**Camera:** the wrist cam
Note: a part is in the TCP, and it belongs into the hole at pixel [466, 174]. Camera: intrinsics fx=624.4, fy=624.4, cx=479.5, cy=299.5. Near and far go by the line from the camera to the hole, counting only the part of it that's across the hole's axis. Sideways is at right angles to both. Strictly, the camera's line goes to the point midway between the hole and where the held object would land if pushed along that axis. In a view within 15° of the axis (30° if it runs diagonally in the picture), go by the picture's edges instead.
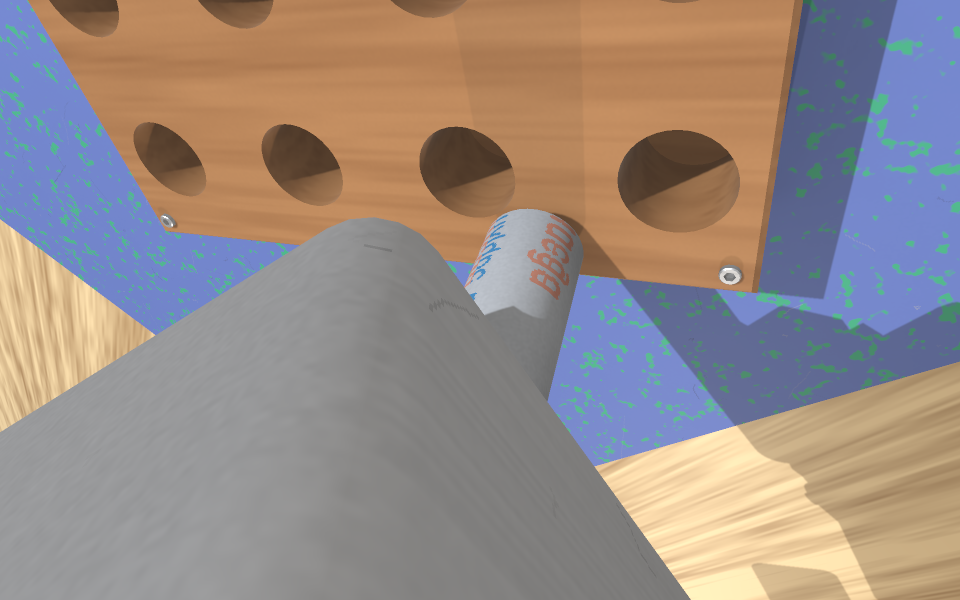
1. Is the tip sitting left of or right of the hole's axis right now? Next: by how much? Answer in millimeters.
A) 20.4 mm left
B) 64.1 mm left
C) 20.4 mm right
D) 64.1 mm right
C

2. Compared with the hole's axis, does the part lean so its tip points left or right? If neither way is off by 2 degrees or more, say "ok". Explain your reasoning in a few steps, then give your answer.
Tip at (534, 248)
20 mm back along its center line: (512, 314)
If it were straight, that would be at (503, 310)
The difference has a component of 9.6 px right
At about 5.21 px/mm, that's 9.6 / 5.21 = 1.8 mm
Its back end leans asin(1.8 / 20) = 5° that way, so its tip points left
Final answer: Left

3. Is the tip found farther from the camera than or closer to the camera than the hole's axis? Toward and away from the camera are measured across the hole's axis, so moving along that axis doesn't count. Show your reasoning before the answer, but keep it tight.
Tip at (534, 248), hole at (466, 174)
Gap along the axis ≈ 4.0 mm
Pushed straight in, it lands at (540, 237)
Its miss has a component of 14.8 px farther from the camera
Scale that way ≈ 3.64 px/mm
Offset = 14.8 / 3.64 = 4.1 mm
Final answer: Farther
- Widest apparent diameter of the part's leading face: 98 px
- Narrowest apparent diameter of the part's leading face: 74 px
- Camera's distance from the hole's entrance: 13.4 cm
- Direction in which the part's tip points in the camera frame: [0.27, -0.69, 0.67]
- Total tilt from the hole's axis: 5 degrees
